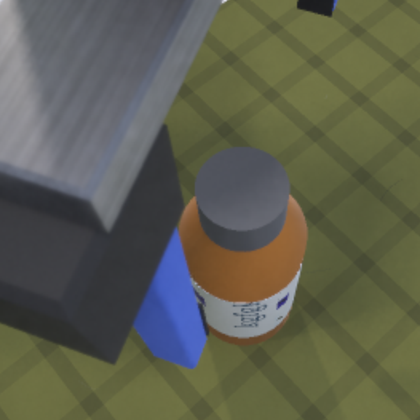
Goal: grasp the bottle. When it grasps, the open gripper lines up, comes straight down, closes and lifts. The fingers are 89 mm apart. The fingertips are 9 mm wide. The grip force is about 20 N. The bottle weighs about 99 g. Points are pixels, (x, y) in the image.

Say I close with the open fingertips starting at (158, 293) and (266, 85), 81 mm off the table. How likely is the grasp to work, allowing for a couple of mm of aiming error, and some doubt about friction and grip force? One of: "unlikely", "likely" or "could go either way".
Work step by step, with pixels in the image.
Way in: clear.
The fingers overlap it by 26 mm from their tips.
They meet a corner or a slope.
That's too steep for friction to hold.
Answer: unlikely
